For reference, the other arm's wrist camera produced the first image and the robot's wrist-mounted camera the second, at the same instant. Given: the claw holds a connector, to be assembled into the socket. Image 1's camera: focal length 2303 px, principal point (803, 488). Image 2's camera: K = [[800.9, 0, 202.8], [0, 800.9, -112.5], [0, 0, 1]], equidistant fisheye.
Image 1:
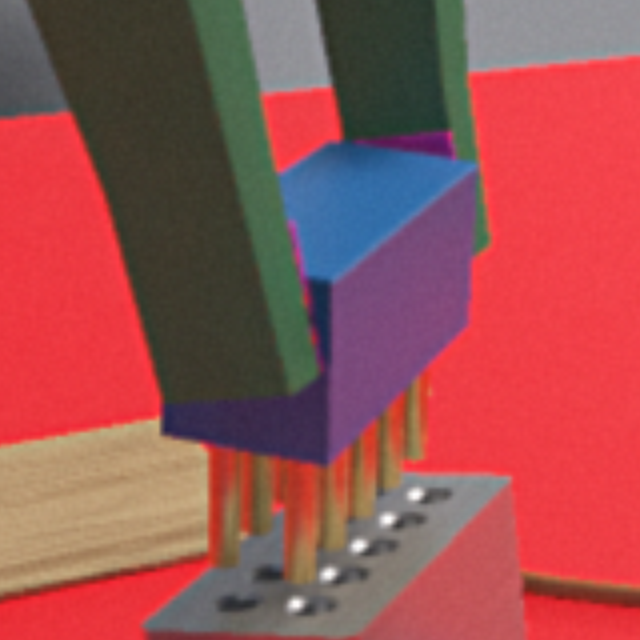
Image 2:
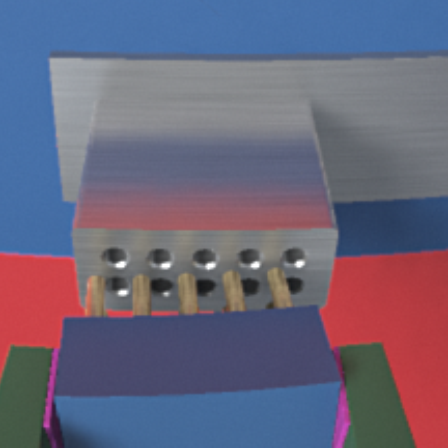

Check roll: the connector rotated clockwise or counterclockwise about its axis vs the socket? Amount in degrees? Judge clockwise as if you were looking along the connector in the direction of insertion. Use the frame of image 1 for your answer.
1° counterclockwise
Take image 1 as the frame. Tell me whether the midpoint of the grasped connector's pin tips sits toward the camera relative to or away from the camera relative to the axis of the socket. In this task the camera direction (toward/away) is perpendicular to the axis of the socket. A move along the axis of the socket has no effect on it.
away
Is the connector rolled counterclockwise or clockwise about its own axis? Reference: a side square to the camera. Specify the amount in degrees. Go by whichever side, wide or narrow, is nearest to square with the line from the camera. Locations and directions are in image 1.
22° clockwise
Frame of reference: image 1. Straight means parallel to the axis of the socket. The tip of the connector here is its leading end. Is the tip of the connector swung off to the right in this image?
No.
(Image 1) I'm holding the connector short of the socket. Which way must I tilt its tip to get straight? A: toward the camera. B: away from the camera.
A
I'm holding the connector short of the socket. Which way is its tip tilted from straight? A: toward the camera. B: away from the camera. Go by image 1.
B
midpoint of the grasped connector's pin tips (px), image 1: (323, 505)
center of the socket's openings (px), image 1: (339, 546)
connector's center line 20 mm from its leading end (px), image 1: (327, 330)
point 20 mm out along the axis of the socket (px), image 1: (317, 363)
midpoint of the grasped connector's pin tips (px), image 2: (186, 296)
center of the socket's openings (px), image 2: (204, 273)
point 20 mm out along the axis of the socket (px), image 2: (206, 359)
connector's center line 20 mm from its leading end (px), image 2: (194, 371)
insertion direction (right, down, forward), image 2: [-0.01, -0.34, 0.94]
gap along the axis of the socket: 3.3 mm
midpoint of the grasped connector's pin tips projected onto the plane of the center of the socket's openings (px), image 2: (186, 283)
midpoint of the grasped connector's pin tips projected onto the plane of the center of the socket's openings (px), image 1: (327, 534)
